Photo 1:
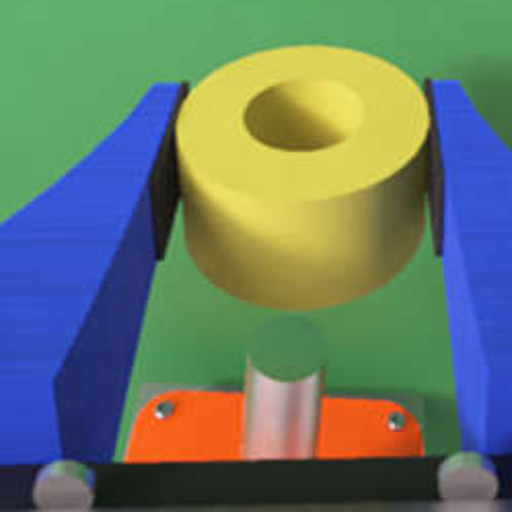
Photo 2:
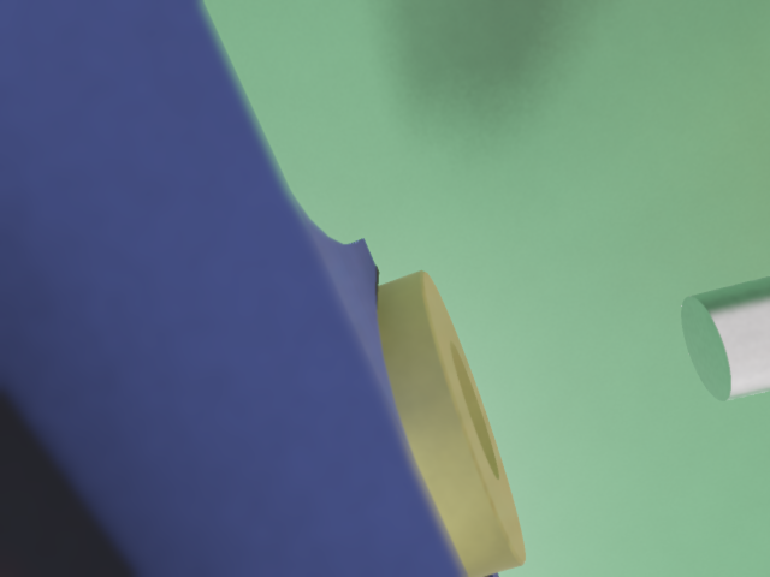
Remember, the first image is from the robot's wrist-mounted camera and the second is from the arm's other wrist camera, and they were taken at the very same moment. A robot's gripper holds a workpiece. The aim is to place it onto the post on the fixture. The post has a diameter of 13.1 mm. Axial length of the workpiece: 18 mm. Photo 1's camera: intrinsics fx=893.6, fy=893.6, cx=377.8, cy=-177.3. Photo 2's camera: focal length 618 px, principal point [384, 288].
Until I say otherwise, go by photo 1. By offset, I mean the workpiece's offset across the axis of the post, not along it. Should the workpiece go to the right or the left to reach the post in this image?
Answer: The left
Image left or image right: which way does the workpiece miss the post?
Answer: Image right
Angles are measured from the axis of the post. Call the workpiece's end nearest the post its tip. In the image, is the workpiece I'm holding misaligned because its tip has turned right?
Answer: Yes
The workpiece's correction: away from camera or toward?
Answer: Away from the camera.
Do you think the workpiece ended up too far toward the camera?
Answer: Yes
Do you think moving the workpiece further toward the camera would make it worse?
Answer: Yes
